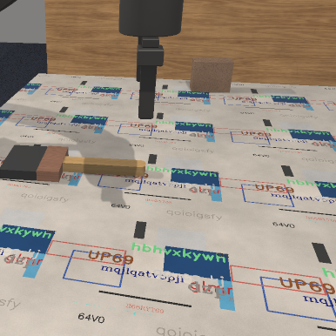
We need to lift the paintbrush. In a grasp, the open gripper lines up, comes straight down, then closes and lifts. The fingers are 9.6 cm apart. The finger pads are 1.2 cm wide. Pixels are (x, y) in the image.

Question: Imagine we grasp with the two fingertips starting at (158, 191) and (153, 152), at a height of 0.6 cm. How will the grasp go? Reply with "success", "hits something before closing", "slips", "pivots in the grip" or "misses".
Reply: misses
